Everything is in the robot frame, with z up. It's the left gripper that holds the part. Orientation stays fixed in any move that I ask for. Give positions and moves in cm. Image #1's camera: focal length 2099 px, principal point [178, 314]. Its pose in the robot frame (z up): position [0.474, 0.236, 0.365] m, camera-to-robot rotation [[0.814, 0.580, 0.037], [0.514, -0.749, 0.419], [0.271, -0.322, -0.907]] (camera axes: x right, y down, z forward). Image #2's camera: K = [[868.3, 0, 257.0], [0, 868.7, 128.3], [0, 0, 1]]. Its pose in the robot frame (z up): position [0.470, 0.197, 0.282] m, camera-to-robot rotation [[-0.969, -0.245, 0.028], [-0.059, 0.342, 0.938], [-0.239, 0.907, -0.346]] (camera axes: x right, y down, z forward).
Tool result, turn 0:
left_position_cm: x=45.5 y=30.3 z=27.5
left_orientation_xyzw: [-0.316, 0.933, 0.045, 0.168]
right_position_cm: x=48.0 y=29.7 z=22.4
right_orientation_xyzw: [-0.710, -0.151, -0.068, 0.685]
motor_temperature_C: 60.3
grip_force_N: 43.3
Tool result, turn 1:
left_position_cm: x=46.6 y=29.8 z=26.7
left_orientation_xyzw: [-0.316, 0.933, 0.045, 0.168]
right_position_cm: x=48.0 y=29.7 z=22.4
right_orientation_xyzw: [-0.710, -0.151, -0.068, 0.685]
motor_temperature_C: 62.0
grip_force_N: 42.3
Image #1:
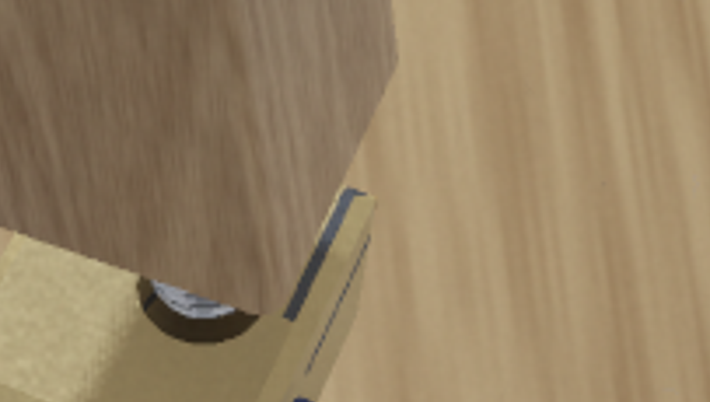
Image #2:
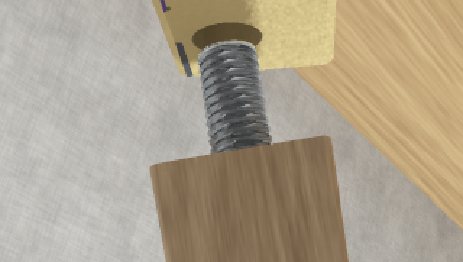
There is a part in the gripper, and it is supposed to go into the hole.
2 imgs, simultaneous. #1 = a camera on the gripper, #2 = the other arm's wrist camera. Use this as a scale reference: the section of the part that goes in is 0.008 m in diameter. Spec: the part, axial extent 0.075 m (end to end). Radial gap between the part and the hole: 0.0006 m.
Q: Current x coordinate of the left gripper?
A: 46.6 cm
